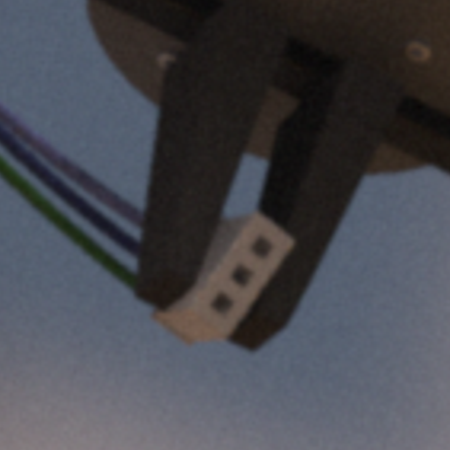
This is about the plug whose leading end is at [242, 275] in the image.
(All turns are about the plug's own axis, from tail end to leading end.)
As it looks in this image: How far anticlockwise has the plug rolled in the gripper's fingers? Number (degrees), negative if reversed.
-12.3

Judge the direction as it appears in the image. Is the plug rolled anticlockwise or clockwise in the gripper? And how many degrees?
Clockwise, 12.3°

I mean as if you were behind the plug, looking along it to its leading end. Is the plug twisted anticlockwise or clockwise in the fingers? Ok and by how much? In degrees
Anticlockwise, 12.3°

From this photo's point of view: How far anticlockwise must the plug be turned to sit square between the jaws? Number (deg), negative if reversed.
12.3

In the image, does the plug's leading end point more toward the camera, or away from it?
Toward
